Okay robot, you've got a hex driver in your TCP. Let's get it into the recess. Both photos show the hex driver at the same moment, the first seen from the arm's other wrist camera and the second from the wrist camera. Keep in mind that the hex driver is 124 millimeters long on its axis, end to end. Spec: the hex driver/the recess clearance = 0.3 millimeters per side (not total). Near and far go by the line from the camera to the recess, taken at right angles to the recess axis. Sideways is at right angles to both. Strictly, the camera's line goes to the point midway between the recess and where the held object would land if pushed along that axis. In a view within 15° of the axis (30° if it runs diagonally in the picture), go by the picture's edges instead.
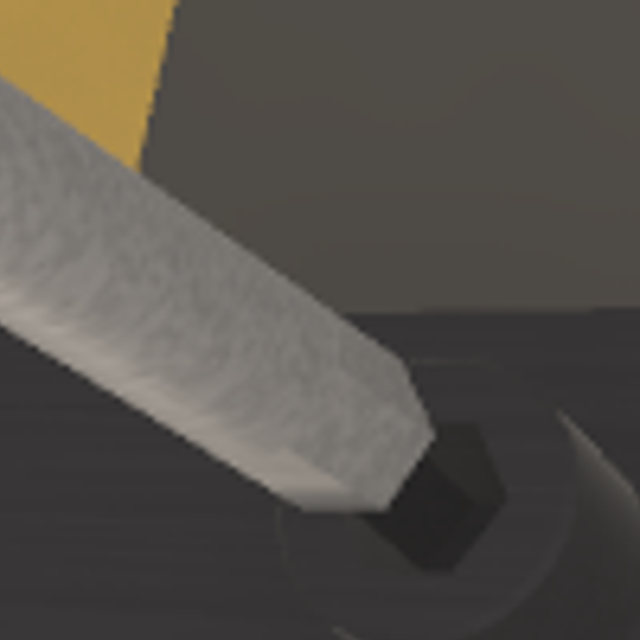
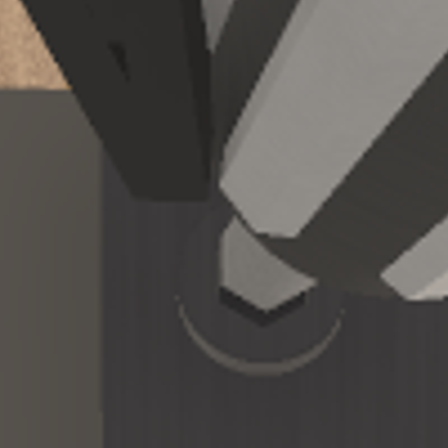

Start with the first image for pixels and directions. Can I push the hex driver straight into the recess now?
Not yet. Tilt the hex driver's tail end 5° up in the image and 4° farther from the camera, pivoting on its tip. Then guide it straight in.
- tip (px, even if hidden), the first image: (356, 437)
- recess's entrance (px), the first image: (420, 496)
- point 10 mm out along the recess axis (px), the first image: (327, 410)
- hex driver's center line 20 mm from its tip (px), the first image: (140, 295)
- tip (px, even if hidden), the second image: (264, 263)
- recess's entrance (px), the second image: (262, 276)
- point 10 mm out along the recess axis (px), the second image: (264, 258)
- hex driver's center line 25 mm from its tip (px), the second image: (308, 208)
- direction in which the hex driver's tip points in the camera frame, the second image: [-0.28, 0.01, 0.96]
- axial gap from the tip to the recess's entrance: 7.1 mm
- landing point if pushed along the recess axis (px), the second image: (263, 276)
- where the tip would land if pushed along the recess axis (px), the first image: (421, 497)
